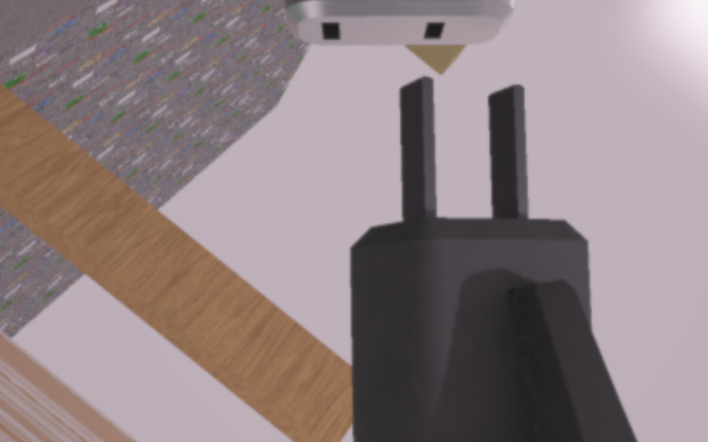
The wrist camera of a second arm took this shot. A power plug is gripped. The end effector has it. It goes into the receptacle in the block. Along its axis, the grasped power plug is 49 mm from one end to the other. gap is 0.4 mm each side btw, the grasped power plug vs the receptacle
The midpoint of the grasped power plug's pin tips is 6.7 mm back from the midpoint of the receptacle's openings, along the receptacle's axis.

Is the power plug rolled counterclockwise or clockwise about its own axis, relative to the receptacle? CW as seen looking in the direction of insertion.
Clockwise
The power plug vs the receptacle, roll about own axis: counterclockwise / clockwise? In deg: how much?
23° clockwise
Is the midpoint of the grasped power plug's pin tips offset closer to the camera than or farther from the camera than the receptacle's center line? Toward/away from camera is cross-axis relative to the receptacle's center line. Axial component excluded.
Farther
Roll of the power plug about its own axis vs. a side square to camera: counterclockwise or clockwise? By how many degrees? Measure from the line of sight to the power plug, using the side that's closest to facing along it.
29° clockwise
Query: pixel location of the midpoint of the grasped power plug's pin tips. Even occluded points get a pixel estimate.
(461, 85)
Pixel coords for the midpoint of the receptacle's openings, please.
(382, 31)
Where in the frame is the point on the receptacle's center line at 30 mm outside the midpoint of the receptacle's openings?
(387, 274)
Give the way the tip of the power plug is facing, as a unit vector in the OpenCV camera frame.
[-0.02, -0.99, 0.11]
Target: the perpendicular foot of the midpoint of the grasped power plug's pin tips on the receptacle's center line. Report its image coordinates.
(383, 84)
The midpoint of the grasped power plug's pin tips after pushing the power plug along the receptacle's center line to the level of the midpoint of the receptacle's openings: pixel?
(460, 32)
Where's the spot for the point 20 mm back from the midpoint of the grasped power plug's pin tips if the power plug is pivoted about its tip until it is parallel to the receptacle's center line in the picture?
(467, 246)
